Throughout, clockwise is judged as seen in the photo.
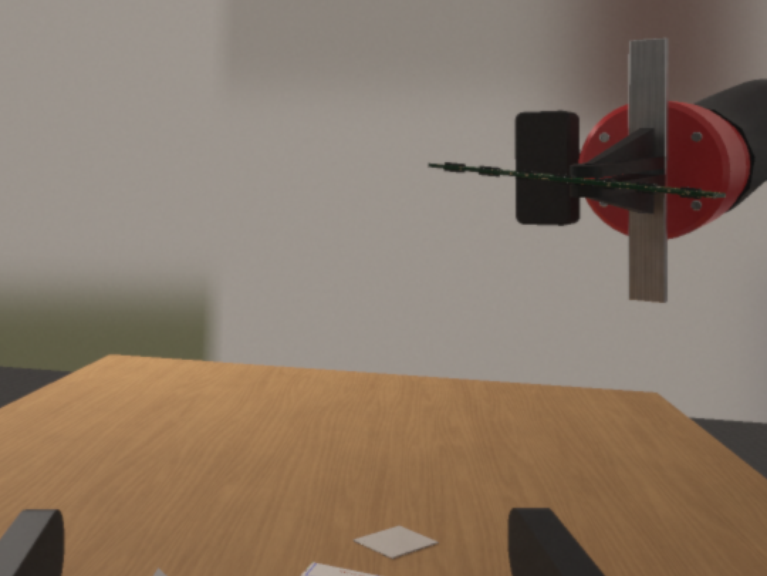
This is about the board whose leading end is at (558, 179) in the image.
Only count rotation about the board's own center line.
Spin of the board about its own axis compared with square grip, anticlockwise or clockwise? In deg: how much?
clockwise, 5°
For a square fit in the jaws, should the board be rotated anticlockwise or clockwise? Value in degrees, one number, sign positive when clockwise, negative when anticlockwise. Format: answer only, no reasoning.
-5
